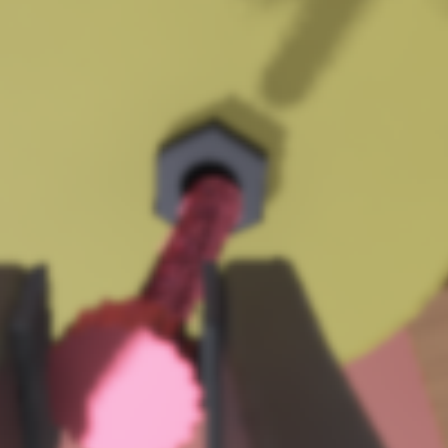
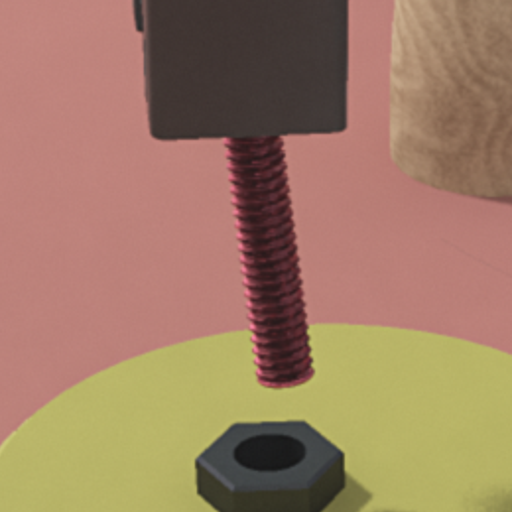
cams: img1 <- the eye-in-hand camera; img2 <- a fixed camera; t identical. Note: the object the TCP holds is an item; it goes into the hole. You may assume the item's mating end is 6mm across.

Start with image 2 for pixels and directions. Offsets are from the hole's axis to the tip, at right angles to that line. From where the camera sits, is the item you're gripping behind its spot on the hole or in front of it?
In front

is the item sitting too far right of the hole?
yes

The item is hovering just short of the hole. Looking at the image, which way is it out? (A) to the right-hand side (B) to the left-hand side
A

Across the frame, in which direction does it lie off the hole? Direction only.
right

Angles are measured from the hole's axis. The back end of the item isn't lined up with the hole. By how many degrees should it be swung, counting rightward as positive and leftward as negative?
+5.0°

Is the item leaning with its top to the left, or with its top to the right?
Top to the left

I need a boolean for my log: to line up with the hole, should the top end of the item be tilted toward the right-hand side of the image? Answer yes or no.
yes

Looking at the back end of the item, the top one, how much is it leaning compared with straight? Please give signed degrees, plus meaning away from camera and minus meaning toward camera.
+9.2°

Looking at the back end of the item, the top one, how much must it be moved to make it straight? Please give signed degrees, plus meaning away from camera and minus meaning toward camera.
-9.2°
